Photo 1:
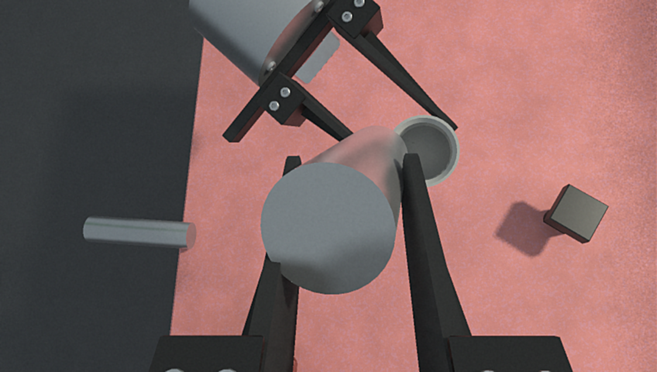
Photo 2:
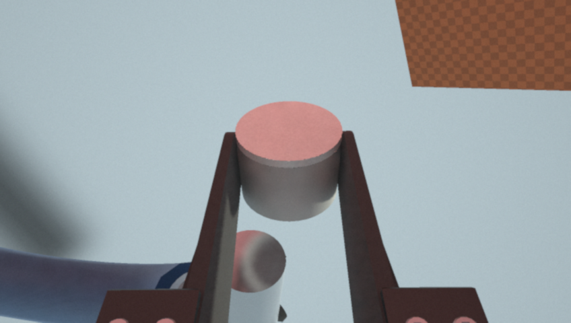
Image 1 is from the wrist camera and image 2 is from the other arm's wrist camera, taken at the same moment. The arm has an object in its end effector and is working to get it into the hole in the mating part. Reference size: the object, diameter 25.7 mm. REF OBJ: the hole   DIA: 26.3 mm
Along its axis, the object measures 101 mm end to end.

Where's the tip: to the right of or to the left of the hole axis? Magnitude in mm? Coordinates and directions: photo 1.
Left, 18.0 mm

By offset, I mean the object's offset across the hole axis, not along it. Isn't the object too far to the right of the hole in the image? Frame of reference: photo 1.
No

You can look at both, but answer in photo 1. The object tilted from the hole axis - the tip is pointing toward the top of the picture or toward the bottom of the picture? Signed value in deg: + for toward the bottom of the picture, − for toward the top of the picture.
-8

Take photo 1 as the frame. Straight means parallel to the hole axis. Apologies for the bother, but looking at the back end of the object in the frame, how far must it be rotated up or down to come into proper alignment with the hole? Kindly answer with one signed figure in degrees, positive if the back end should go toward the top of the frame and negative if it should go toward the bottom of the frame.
+8°

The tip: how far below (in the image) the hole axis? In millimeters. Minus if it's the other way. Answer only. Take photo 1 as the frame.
+3.0

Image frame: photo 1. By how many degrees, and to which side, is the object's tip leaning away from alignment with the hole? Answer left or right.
2 degrees, left

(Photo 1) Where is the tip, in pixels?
[375, 157]

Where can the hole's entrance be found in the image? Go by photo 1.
[422, 151]

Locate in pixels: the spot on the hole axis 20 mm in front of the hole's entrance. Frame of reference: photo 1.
[421, 150]

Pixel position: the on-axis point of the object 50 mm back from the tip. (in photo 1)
[360, 180]

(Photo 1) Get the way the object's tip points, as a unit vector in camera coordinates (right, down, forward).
[0.19, -0.21, 0.96]

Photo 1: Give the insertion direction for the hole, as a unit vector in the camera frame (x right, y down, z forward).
[0.22, -0.07, 0.97]

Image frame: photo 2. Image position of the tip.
[250, 259]

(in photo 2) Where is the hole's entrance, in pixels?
[289, 186]

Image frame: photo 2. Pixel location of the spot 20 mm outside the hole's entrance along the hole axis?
[289, 225]

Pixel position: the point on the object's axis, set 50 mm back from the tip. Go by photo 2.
[249, 316]

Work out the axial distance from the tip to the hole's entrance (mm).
25.2 mm

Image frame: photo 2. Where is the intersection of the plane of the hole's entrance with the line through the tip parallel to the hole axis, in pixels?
[245, 210]

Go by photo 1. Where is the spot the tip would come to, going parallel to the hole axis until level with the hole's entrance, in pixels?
[382, 158]

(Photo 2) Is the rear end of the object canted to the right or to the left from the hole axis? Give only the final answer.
Left

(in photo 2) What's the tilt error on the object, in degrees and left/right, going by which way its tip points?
5° right
